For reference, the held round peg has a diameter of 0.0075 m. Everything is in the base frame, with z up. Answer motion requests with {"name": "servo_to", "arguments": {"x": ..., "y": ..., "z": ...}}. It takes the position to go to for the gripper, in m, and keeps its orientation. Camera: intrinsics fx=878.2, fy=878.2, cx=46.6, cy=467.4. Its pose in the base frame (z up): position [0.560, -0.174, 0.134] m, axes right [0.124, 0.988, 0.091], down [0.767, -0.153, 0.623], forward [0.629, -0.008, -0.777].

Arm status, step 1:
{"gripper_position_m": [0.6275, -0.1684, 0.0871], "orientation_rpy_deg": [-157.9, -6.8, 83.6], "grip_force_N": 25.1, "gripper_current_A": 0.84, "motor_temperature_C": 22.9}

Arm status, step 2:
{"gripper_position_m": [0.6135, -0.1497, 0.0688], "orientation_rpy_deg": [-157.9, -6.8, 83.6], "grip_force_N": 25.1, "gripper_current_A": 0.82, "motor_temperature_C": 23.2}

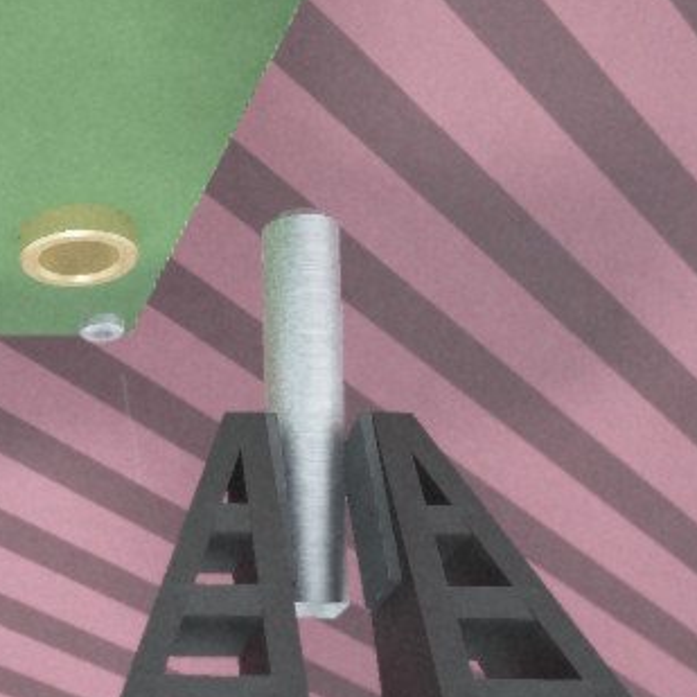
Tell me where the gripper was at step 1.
[0.6275, -0.1684, 0.0871]
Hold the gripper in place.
{"name": "servo_to", "arguments": {"x": 0.6135, "y": -0.1497, "z": 0.0688}}
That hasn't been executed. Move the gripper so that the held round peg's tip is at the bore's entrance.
{"name": "servo_to", "arguments": {"x": 0.6204, "y": -0.1716, "z": 0.0569}}
